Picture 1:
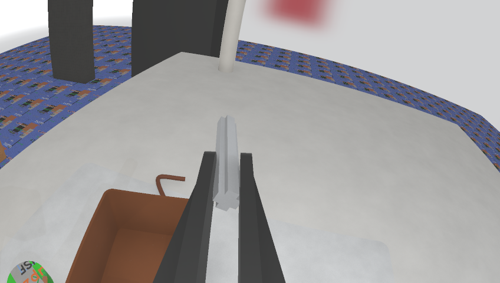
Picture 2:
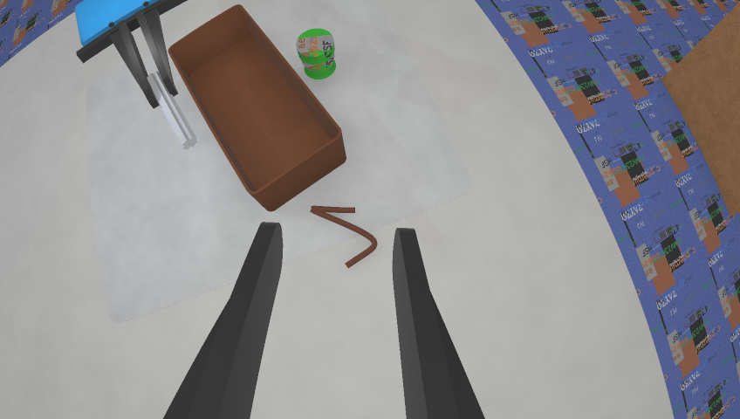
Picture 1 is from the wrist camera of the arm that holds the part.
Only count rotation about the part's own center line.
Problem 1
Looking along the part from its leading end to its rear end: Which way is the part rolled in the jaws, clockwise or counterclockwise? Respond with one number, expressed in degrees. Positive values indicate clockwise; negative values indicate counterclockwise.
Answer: -28

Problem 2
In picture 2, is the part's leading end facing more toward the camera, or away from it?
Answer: toward
